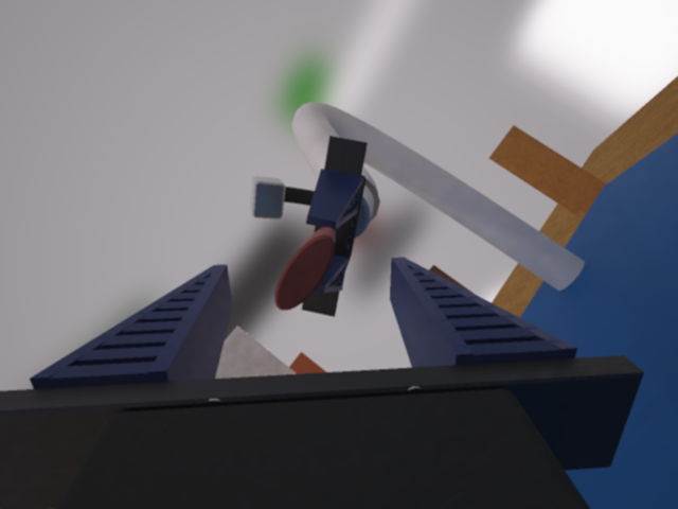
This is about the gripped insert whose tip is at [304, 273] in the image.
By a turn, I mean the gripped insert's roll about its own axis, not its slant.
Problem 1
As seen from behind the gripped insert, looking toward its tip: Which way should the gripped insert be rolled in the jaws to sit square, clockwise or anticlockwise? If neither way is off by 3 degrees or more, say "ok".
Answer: clockwise

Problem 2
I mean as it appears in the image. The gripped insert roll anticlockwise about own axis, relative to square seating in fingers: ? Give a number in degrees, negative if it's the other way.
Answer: -25.4

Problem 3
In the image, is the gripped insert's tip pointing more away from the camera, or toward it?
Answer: toward
